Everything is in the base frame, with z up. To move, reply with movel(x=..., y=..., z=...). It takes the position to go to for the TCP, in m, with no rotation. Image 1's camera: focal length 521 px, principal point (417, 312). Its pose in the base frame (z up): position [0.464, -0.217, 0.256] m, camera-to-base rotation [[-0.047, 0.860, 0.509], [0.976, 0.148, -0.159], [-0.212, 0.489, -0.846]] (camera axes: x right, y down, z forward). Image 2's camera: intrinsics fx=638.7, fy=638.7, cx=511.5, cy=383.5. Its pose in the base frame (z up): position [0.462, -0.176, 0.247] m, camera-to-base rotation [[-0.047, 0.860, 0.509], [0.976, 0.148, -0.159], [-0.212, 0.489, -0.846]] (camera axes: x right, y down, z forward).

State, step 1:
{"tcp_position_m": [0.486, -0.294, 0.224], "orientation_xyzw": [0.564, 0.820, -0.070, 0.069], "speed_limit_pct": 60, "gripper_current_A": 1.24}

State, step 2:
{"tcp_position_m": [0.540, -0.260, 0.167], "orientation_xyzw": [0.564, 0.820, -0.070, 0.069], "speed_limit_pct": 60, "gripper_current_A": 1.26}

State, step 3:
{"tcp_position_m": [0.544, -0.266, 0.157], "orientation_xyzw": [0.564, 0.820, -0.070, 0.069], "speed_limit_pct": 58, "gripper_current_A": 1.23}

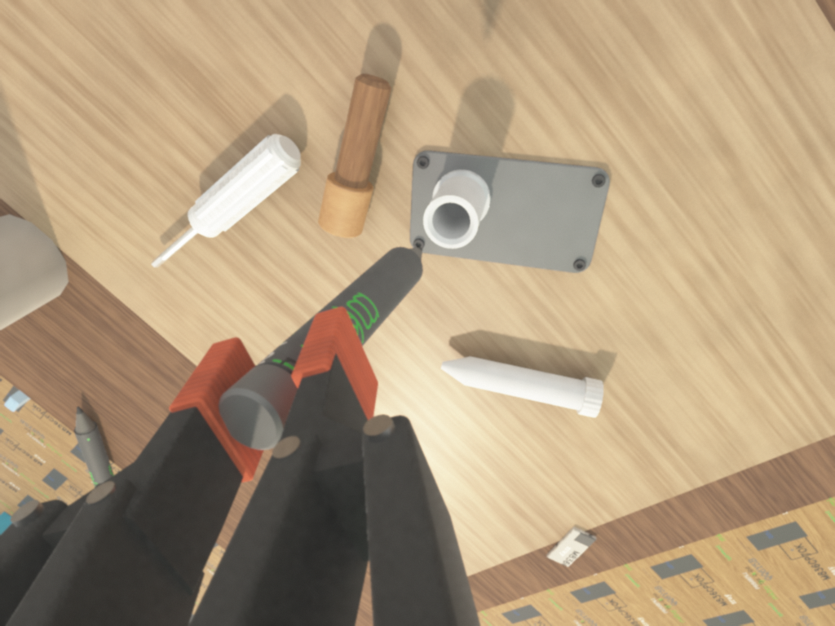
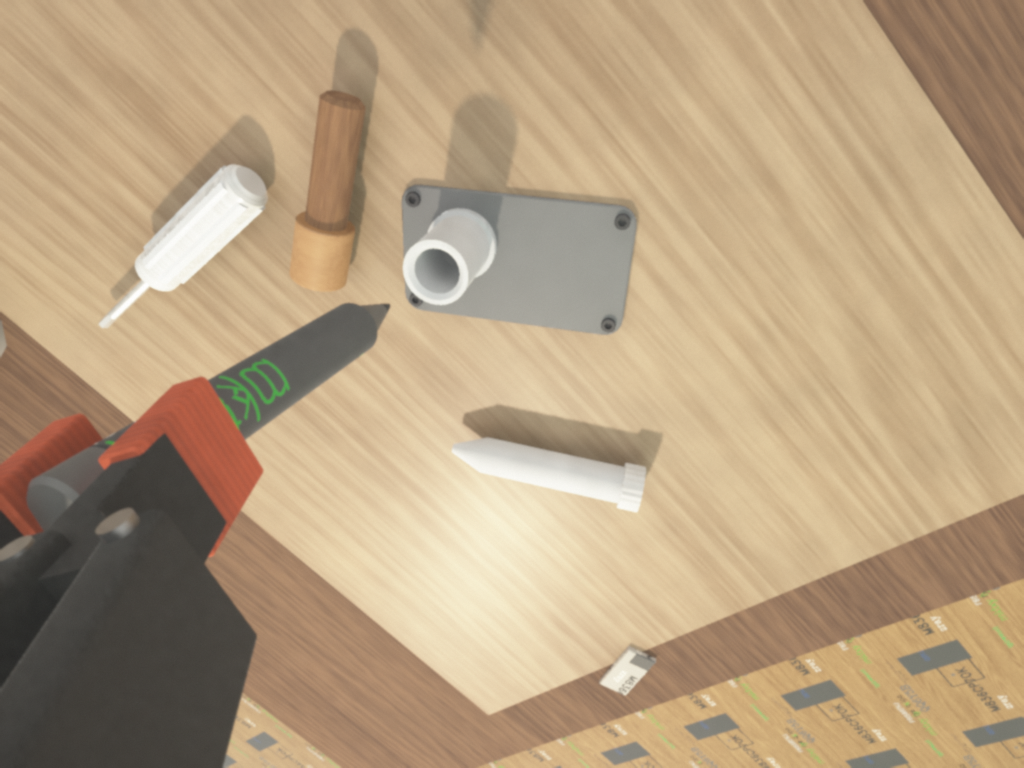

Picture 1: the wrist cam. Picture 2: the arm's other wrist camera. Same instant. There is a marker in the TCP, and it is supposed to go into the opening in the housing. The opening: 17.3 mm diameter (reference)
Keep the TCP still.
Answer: movel(x=0.544, y=-0.266, z=0.157)
